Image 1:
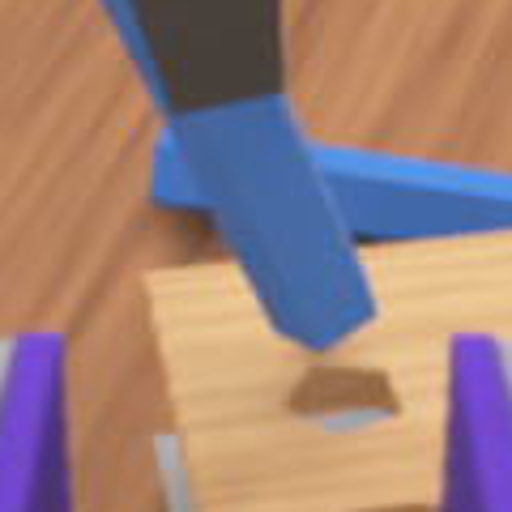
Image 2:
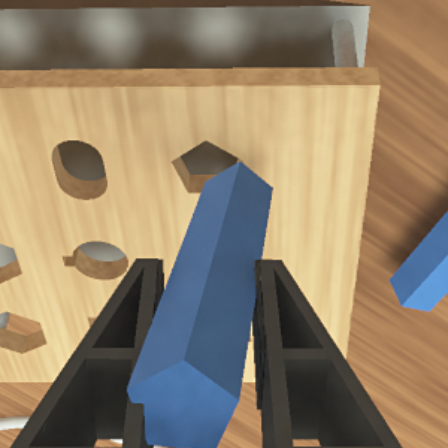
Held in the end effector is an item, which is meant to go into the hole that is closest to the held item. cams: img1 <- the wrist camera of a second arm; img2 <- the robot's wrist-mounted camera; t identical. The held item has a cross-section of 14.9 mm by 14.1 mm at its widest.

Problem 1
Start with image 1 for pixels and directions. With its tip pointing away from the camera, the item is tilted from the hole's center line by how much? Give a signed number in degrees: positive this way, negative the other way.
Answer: 8
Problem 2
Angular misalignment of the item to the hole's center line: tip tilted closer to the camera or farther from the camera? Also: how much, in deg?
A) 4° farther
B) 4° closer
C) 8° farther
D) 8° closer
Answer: C
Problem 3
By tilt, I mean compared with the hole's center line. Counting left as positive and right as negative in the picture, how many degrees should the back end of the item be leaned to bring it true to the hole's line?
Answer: -20°
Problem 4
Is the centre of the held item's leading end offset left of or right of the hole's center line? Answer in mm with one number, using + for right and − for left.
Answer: -2.1
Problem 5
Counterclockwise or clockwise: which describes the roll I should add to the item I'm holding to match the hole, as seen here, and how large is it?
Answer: Counterclockwise, 3°.
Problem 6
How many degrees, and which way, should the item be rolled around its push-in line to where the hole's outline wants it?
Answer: 3° counterclockwise.
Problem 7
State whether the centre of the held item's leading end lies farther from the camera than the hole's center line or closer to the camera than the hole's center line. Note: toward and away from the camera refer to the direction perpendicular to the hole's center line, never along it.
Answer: farther
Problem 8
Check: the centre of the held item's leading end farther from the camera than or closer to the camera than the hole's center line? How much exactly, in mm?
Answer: 6.8 mm farther
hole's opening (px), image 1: (343, 397)
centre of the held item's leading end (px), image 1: (328, 312)
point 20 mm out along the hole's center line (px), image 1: (344, 269)
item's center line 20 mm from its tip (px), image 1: (273, 200)
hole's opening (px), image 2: (208, 170)
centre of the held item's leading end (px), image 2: (238, 195)
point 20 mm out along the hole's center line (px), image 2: (203, 233)
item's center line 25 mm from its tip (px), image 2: (226, 241)
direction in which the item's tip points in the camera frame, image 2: [0.08, -0.48, 0.87]
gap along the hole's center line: 9.0 mm
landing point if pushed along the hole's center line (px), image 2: (239, 168)
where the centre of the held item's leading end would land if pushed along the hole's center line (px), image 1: (328, 367)
